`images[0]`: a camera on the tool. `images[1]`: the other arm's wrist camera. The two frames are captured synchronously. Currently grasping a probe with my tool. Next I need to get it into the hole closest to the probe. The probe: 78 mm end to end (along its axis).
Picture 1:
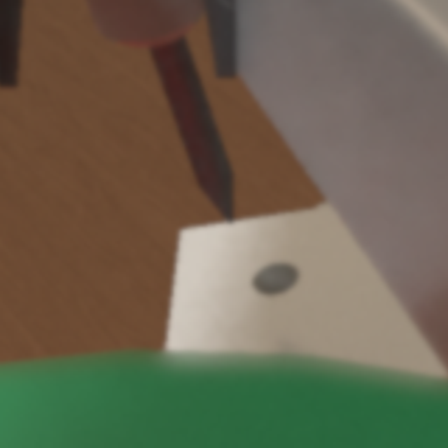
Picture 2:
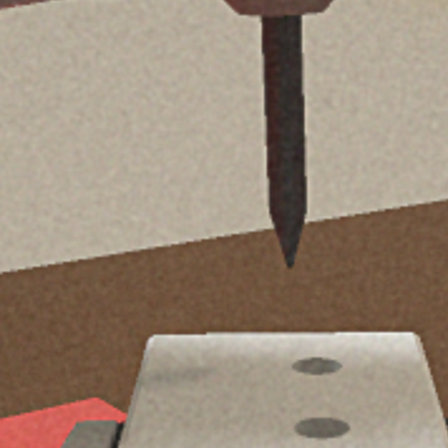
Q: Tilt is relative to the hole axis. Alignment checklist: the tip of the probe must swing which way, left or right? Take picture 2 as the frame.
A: left

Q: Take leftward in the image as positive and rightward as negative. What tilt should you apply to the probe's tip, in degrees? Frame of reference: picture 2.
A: 2°

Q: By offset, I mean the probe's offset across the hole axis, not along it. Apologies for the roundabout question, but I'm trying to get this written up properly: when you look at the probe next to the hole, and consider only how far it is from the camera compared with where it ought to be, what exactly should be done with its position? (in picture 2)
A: Move it closer to the camera

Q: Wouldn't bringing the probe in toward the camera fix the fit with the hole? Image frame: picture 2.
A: Yes

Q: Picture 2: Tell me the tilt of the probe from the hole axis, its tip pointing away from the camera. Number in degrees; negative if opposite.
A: -1

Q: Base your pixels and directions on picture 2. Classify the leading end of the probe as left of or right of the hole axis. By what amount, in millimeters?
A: 2.8 mm left
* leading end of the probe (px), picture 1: (231, 222)
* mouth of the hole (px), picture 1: (275, 278)
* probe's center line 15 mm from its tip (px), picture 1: (191, 112)
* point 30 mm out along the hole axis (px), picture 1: (206, 56)
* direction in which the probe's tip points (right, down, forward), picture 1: [0.31, 0.87, 0.38]
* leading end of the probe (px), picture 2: (290, 267)
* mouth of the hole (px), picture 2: (316, 366)
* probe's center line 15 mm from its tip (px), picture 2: (285, 126)
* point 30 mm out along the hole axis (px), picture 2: (316, 86)
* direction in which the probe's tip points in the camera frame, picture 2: [0.03, 0.93, 0.36]
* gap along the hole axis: 10.6 mm
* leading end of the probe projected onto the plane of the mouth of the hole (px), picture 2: (290, 359)
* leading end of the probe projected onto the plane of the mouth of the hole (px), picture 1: (255, 298)
